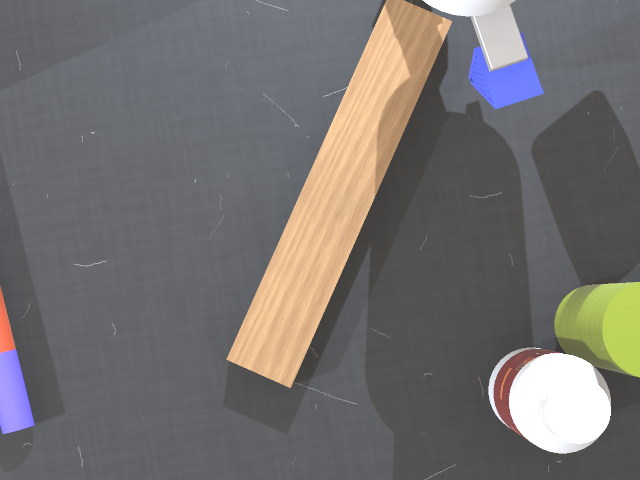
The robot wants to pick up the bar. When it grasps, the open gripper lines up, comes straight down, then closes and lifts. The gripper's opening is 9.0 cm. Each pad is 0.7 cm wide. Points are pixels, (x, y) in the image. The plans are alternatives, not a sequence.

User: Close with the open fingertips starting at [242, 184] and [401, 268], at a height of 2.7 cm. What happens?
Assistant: The fingers miss it, and close on air.

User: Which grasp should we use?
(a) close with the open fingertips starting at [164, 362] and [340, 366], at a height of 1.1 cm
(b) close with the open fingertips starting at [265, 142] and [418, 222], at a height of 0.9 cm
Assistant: (b)

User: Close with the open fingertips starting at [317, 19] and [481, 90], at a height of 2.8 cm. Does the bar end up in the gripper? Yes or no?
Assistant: No

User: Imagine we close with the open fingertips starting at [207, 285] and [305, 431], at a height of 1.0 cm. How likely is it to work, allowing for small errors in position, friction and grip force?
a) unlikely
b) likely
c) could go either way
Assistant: a

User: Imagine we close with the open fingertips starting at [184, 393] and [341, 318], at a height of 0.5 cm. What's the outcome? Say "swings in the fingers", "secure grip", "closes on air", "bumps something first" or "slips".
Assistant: slips
